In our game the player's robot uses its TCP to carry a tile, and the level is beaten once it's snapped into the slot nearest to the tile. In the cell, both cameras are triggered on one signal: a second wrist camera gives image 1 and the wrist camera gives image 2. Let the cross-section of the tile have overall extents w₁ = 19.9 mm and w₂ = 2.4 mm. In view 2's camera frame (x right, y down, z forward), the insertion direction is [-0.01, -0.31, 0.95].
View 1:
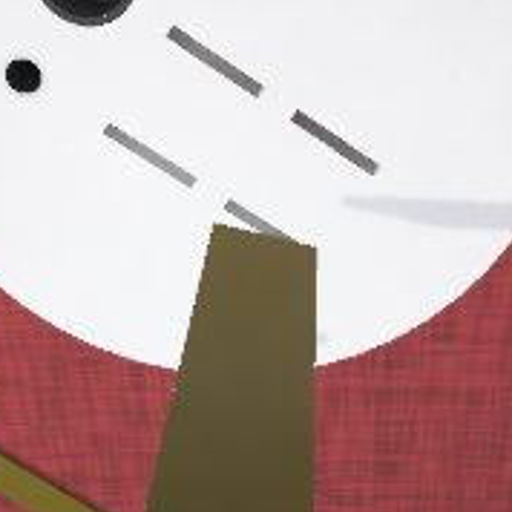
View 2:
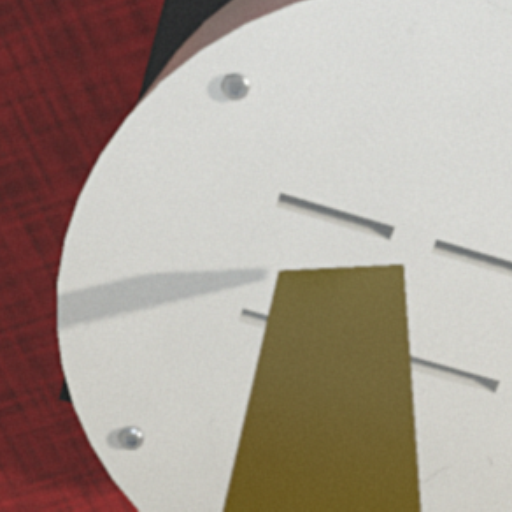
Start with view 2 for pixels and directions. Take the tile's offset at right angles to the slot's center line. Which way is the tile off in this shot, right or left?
It's off to the right.
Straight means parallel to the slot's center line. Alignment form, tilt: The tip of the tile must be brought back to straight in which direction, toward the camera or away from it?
The tip must be brought back 4° toward the camera.
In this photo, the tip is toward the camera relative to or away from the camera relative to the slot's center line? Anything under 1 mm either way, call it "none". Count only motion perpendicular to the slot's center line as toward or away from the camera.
Away
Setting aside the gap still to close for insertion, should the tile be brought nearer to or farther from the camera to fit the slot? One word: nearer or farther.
nearer
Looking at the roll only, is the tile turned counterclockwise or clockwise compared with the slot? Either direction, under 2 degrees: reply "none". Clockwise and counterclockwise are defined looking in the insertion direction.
Counterclockwise
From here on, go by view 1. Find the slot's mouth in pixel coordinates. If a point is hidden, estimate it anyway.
(267, 229)
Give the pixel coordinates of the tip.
(264, 238)
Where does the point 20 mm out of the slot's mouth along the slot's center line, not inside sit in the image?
(263, 283)
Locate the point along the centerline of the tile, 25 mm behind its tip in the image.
(253, 325)
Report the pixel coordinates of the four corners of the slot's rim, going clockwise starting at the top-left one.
(229, 198), (312, 250), (304, 259), (221, 208)
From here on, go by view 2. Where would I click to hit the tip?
(341, 273)
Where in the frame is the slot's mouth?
(335, 216)
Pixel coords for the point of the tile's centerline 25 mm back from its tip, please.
(335, 353)
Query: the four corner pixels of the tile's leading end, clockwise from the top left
(278, 269), (404, 263), (404, 276), (279, 283)
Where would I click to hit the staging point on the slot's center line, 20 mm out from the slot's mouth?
(329, 275)
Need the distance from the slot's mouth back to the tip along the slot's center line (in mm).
11.8 mm
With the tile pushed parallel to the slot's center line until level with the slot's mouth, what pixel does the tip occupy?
(344, 238)
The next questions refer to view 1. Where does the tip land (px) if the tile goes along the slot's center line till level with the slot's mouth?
(266, 210)
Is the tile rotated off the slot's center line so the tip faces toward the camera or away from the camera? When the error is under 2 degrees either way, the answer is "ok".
Toward
